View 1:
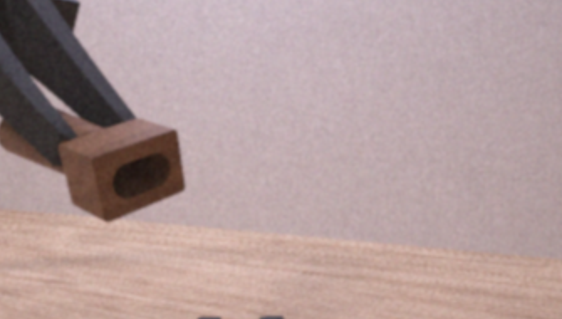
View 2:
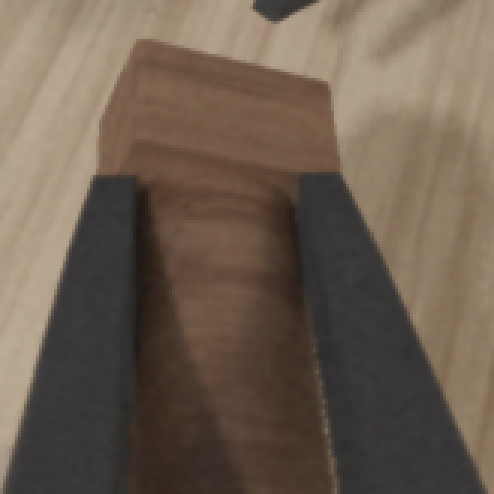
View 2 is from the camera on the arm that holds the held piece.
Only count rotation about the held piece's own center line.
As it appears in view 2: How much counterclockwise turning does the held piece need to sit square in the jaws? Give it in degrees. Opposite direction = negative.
+19
